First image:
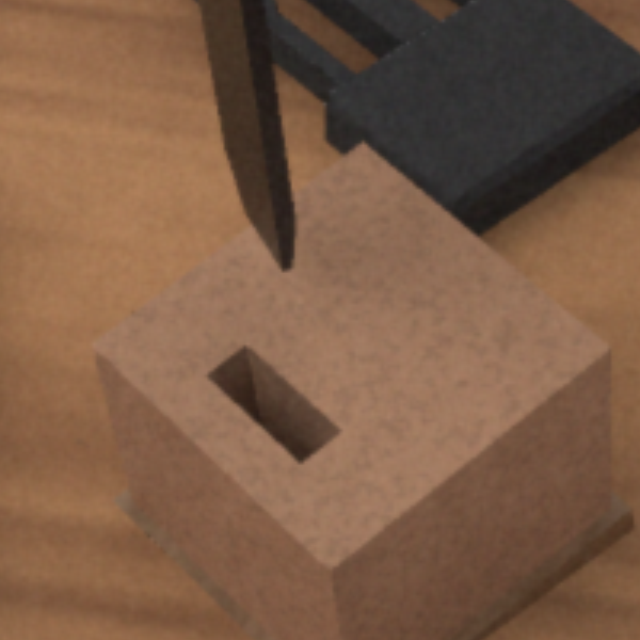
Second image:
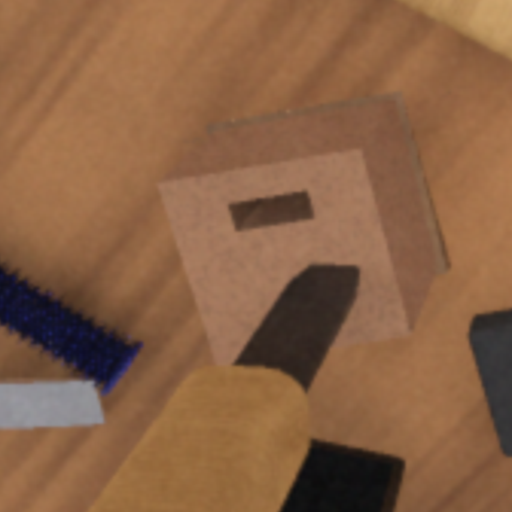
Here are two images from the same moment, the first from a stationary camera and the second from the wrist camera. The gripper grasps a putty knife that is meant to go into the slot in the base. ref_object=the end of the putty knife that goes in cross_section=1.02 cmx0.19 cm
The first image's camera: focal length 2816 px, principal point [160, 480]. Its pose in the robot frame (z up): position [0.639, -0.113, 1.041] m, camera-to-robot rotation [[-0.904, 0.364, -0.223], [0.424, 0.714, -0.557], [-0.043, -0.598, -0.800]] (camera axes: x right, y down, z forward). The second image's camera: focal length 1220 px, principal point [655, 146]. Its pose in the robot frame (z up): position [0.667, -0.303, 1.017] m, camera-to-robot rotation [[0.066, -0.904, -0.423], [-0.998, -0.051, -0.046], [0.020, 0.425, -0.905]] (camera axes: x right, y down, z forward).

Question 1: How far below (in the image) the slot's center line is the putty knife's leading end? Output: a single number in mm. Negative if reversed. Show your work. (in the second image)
Tip at [336, 267], slot at [271, 211]
Gap along the axis ≈ 6.2 mm
Pushed straight in, it lands at [346, 251]
Its miss has a component of 40.2 px toward the bottom of the picture
Scale that way ≈ 5.85 px/mm
Offset = 40.2 / 5.85 = 6.9 mm
Answer: 6.9
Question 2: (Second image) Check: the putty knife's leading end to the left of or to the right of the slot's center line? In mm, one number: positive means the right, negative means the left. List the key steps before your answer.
Tip at [336, 267], slot at [271, 211]
Gap along the axis ≈ 6.2 mm
Pushed straight in, it lands at [346, 251]
Its miss has a component of 70.5 px to the right
Scale that way ≈ 6.3 px/mm
Offset = 70.5 / 6.3 = 11.2 mm
Answer: 11.2
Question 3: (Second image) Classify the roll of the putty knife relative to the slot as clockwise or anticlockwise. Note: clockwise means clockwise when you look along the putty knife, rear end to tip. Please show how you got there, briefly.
Across its tip, its midline runs from [312, 265] to [360, 269]
Matched to the slot, that would run from [312, 271] to [359, 263]
So it's rolled about 14° clockwise
Answer: Clockwise
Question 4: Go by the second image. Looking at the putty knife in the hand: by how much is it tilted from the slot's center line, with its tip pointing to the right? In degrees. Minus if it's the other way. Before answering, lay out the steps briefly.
Tip at [336, 267]
50 mm back along its center line: [228, 446]
If it were straight, that would be at [229, 445]
The difference has a component of 0.9 px to the left
At about 8.62 px/mm, that's 0.9 / 8.62 = 0.1 mm
Its rear end leans asin(0.1 / 50) = 0° that way
Answer: 0
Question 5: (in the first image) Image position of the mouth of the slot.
[273, 403]
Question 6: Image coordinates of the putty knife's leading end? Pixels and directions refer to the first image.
[269, 241]
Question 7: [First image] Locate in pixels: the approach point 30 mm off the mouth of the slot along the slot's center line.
[236, 192]
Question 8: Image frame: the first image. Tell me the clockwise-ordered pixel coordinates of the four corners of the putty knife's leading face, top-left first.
[245, 214], [255, 210], [292, 268], [283, 273]
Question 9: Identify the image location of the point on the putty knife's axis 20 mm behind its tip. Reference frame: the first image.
[245, 95]
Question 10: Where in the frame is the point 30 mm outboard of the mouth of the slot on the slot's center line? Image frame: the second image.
[205, 293]
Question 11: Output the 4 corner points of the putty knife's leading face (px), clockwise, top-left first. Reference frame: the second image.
[311, 262], [360, 266], [360, 271], [312, 268]
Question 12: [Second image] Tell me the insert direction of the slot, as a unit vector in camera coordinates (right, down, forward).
[0.00, -0.32, 0.95]
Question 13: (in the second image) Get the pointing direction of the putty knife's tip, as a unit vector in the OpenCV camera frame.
[0.00, -0.32, 0.95]
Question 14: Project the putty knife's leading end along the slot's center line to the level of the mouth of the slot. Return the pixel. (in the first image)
[276, 283]
